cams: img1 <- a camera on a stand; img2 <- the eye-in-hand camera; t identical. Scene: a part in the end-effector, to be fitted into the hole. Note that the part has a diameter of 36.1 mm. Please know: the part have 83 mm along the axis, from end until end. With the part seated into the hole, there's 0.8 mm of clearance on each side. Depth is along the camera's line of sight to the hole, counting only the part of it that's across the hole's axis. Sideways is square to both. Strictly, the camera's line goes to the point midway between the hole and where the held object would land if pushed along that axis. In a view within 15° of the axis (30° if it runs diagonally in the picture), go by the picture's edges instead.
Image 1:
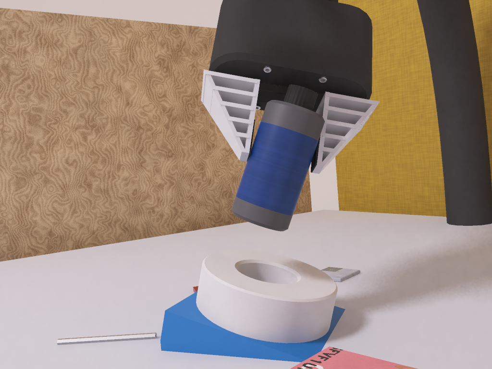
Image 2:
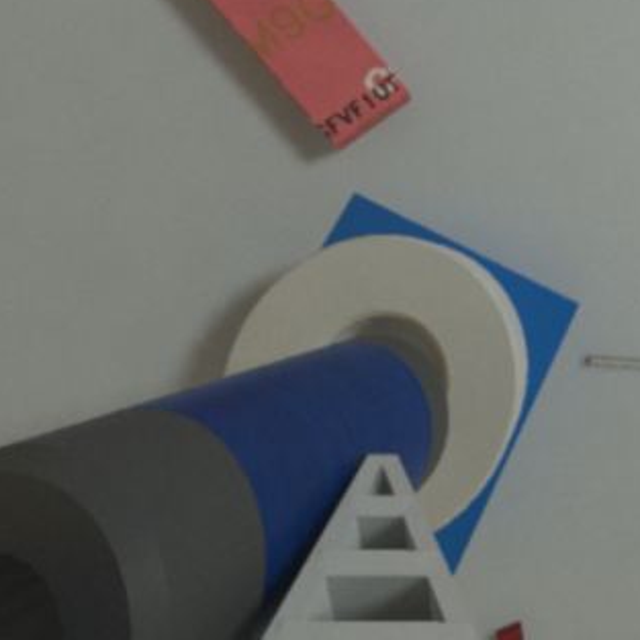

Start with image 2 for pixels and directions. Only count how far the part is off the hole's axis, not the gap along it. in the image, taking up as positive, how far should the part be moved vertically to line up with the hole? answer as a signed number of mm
+6 mm

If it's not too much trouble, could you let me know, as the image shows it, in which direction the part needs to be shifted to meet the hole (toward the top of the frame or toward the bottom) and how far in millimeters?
Toward the top of the frame, 6 mm

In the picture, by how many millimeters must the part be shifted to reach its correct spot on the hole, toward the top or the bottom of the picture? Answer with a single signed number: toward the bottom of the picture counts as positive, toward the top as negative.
-6 mm

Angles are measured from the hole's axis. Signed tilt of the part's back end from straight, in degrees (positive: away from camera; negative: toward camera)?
+10°

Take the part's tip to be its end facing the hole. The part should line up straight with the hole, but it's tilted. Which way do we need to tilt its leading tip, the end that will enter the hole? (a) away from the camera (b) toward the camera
a

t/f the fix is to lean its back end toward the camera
true

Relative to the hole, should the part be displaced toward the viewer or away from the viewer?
Away from the viewer

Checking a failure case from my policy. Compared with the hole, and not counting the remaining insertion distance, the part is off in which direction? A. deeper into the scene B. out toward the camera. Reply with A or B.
B
